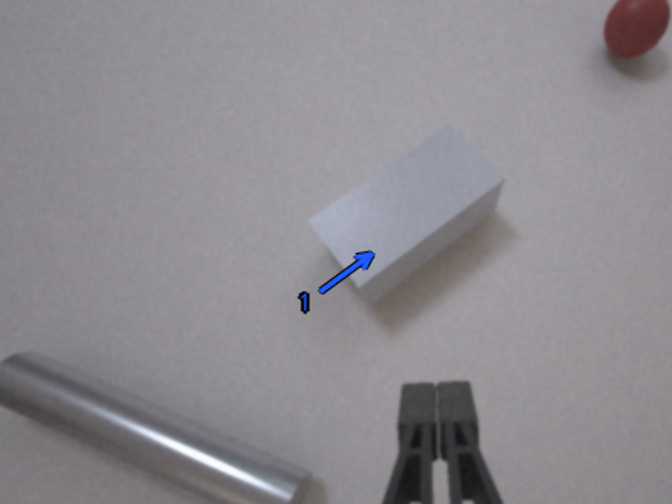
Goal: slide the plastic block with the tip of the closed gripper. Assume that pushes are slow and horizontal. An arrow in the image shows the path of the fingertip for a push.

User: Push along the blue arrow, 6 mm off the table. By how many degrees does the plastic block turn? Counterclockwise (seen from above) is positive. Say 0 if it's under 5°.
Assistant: 0
